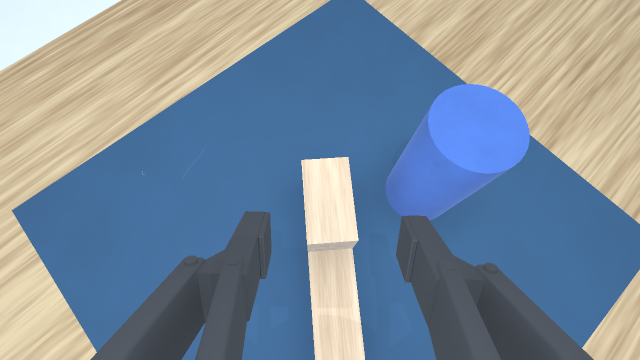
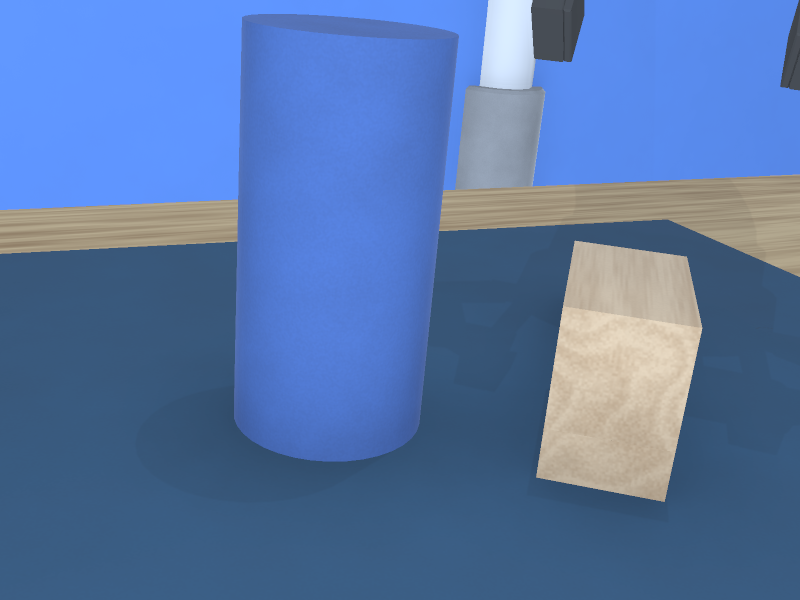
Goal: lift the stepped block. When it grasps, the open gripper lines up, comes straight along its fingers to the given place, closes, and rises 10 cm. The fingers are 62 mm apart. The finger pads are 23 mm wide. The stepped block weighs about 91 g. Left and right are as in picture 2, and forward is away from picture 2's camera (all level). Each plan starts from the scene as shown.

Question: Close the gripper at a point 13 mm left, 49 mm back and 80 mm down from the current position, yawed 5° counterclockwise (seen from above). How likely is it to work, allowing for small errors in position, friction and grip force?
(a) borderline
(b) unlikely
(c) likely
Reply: c

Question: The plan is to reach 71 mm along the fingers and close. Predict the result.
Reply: The fingers miss it, and close on air.

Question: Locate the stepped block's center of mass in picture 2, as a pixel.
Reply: [613, 348]

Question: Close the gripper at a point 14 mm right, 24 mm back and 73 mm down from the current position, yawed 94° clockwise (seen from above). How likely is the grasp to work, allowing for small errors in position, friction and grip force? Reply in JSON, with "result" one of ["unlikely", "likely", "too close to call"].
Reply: {"result": "unlikely"}

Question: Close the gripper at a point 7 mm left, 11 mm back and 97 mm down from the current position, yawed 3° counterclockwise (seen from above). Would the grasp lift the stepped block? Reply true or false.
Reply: true

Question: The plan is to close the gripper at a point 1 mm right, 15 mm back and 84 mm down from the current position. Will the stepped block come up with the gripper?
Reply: Yes.

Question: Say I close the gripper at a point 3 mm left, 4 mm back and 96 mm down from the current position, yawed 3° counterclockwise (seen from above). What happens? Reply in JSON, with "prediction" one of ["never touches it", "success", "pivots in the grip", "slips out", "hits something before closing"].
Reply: {"prediction": "success"}

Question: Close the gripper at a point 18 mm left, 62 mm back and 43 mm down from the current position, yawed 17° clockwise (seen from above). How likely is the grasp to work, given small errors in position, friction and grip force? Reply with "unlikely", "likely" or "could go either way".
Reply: unlikely

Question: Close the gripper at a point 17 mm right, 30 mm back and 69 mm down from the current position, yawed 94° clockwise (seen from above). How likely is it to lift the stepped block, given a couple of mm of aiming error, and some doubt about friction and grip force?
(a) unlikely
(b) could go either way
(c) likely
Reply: a

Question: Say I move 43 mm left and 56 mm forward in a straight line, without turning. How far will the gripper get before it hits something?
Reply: All the way
